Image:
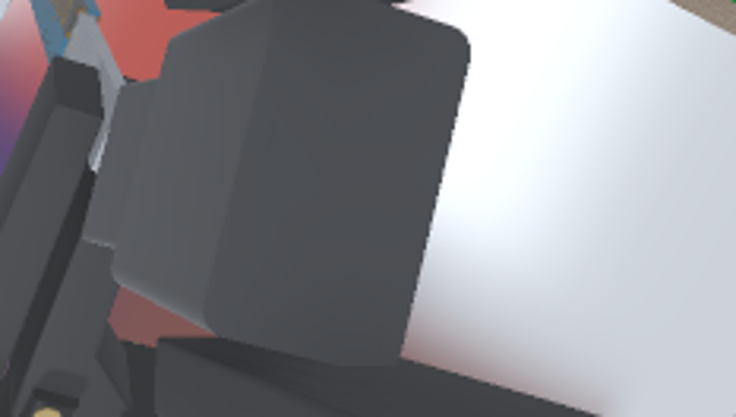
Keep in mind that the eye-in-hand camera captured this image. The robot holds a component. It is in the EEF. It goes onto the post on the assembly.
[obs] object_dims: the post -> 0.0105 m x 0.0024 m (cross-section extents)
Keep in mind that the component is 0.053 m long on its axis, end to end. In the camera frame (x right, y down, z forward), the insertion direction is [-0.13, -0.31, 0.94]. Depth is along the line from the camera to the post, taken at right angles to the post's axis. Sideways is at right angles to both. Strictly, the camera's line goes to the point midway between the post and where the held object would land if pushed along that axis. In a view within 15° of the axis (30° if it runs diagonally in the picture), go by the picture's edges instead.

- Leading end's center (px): (142, 172)
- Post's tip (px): (113, 138)
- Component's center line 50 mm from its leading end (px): (326, 177)
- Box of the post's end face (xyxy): [91, 99, 137, 176]
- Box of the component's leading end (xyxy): [79, 82, 202, 261]
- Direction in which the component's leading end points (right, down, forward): [-0.29, 0.01, 0.96]
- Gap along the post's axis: 24 mm
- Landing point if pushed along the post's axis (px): (116, 113)
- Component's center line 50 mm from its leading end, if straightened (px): (228, 372)

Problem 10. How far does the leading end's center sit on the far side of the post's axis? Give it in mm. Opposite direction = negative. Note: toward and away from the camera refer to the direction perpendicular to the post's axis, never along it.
-3

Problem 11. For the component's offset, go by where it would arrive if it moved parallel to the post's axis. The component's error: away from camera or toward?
Toward the camera.

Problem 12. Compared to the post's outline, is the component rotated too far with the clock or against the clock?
against

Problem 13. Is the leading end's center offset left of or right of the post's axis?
Right

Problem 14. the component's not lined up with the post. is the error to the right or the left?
to the right

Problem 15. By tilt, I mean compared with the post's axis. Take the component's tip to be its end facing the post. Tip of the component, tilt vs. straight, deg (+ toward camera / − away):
-13.4°

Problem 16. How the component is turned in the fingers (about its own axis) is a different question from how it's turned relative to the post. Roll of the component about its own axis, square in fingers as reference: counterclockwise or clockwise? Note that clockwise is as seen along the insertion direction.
Clockwise
